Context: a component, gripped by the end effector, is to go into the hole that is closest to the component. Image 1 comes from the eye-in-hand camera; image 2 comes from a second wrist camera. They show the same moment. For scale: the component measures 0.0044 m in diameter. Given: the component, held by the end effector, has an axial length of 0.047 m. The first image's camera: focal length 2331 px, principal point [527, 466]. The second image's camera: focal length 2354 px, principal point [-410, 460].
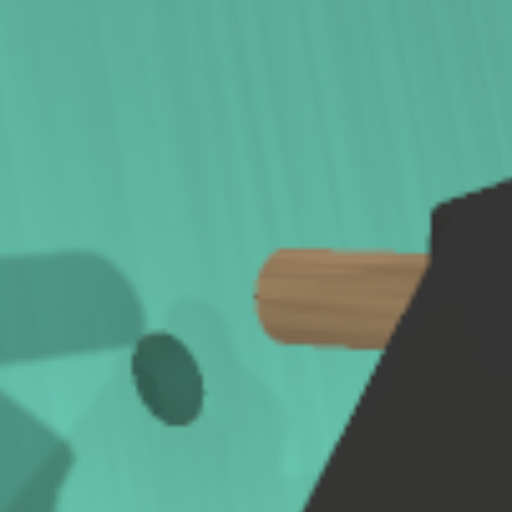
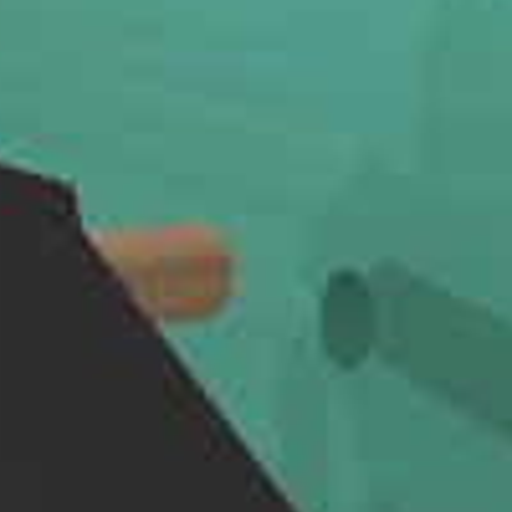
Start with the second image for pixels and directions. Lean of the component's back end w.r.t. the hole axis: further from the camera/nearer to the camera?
Nearer
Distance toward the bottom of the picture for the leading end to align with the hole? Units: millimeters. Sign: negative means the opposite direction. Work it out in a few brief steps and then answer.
Leading end at [200, 272], hole at [346, 320]
Gap along the axis ≈ 6.0 mm
Pushed straight in, it lands at [323, 267]
Its miss has a component of 53.0 px toward the top of the picture
Scale that way ≈ 22.42 px/mm
Offset = 53.0 / 22.42 = 2.4 mm
Final answer: 2.4
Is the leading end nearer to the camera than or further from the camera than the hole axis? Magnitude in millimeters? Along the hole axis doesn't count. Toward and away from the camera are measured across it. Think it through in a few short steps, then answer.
The second image: leading end at [200, 272], hole at [346, 320]
The first image: leading end at [283, 295], hole at [168, 379]
Let g be the gap along the axis, d the offset away from the second image's camera, and s the offset downward in the second image
s ≈ -2.4 mm
In the second image it looks 6.1 mm out along the axis: 0.87 g + 0.49 d + 0.01 s = 6.1
In the first image it looks -1.5 mm across the axis (down is positive): -0.99 d - 0.16 s = -1.5
Solving: g = 6.0 mm, d = 1.9 mm
Final answer: 1.9 mm further
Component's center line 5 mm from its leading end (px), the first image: [368, 300]
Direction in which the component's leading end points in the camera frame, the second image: [0.85, -0.11, 0.52]
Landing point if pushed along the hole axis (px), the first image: [190, 334]
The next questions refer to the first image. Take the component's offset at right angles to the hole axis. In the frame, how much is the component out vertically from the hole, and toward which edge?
1.5 mm, toward the top edge
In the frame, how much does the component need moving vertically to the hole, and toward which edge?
1.5 mm, toward the bottom edge
